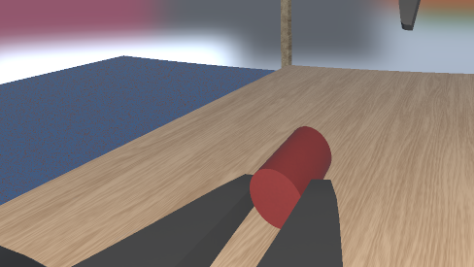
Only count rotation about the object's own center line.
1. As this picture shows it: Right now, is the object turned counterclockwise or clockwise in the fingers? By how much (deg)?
21° counterclockwise
